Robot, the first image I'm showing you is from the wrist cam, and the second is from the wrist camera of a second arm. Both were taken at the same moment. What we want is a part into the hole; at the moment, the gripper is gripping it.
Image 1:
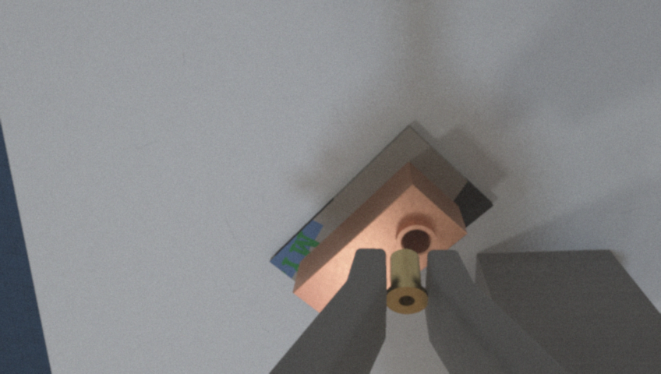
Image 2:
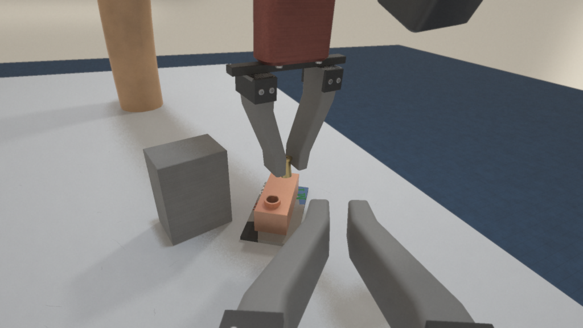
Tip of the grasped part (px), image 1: (404, 259)
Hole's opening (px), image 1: (416, 242)
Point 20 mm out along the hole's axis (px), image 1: (420, 271)
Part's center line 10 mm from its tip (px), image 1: (405, 282)
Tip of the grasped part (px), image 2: (286, 176)
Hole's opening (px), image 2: (272, 198)
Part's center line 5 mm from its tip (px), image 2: (285, 170)
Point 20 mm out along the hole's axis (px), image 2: (272, 181)
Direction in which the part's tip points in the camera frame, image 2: [0.08, 0.94, 0.33]
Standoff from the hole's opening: 3.1 cm
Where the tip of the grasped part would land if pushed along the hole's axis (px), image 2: (285, 203)
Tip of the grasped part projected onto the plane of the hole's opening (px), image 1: (400, 214)

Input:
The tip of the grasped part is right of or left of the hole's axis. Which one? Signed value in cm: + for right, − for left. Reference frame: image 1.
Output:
-0.5

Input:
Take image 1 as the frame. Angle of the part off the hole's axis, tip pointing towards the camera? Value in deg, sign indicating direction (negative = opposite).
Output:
13

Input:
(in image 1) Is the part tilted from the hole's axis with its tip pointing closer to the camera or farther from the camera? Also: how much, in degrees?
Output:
13° closer

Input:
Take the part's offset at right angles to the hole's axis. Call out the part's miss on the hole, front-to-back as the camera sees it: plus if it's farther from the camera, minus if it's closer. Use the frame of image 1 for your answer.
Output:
-13 mm

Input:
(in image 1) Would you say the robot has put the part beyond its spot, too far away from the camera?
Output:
No

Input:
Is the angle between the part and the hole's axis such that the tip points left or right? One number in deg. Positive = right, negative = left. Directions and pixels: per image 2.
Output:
7
